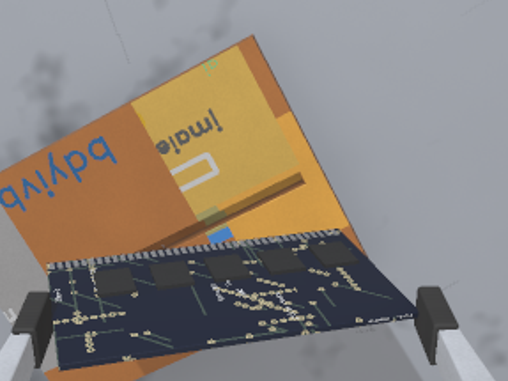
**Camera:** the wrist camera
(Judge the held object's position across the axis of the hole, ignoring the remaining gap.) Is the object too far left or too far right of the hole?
right

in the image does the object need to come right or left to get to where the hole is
left

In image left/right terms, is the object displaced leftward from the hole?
No

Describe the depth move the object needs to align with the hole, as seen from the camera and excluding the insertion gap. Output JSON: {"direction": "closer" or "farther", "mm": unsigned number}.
{"direction": "farther", "mm": 8.3}

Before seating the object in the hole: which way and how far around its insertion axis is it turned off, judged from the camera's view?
clockwise 27°

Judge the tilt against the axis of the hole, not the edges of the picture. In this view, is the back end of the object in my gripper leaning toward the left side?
No

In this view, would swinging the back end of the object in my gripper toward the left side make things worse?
No

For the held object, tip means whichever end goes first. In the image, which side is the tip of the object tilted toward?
Left
